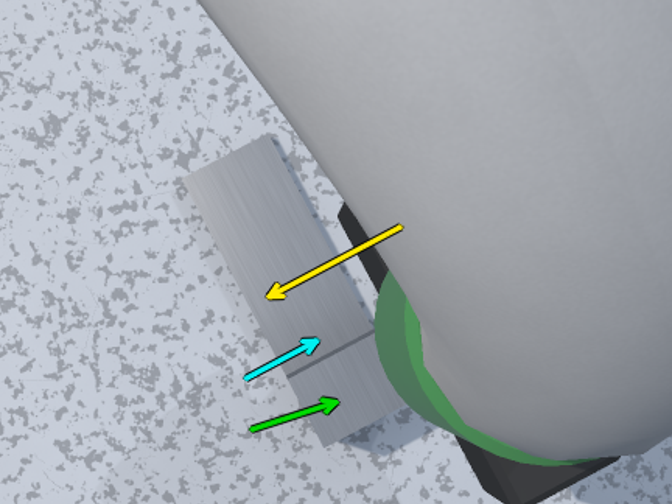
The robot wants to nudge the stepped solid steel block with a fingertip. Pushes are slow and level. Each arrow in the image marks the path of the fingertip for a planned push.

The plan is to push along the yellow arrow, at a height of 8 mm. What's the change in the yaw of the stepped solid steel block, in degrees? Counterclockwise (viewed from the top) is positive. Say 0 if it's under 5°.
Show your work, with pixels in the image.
The push goes from (400, 227) to (269, 296).
In the image, it goes mostly left.
The center of mass is at (323, 338).
The push's line passes above the center of mass.
Pushing left, above the center of mass, turns it counterclockwise.
Answer: 37
